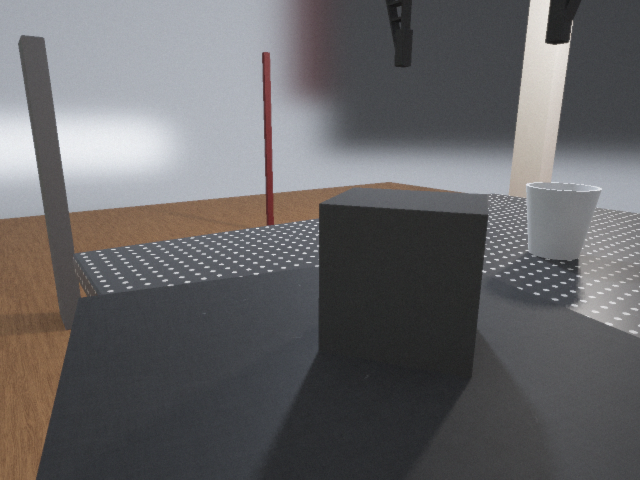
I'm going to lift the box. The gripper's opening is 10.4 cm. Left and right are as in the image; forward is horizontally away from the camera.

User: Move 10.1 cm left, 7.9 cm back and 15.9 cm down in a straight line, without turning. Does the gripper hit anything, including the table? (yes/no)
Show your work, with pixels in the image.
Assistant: Path of the gripper's tip: [466, 56] to [299, 351]
Height above the table: 18.1 cm to 2.2 cm
Nothing is in the way.
Answer: no
